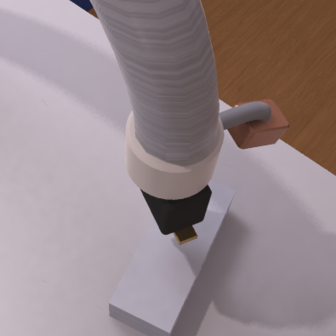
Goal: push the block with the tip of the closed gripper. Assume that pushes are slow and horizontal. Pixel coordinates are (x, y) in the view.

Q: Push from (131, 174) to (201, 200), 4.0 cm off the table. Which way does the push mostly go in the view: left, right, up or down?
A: right

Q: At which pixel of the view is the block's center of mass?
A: (173, 252)

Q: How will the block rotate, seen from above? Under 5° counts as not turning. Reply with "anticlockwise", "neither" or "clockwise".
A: clockwise
